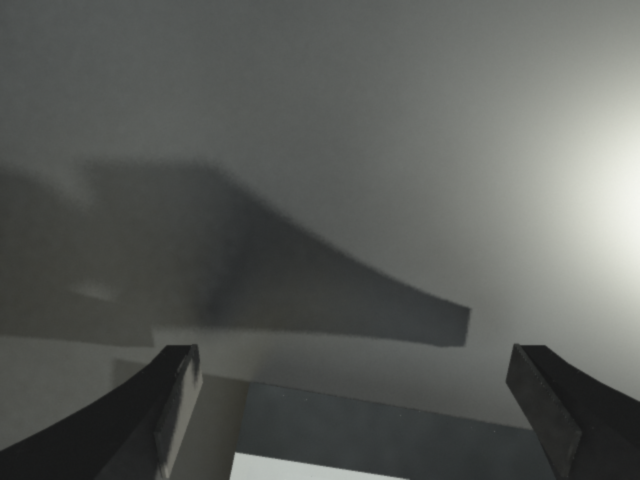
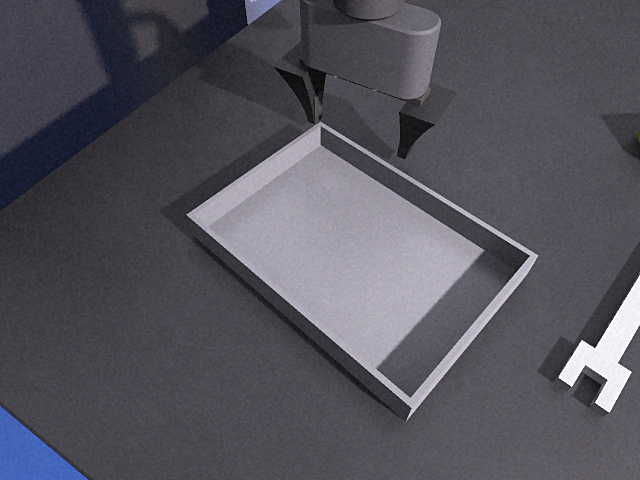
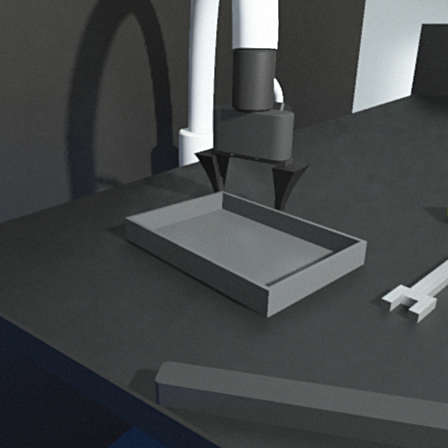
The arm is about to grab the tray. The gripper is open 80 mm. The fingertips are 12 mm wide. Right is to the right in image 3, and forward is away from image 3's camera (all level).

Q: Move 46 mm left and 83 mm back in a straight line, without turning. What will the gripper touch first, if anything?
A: The tray
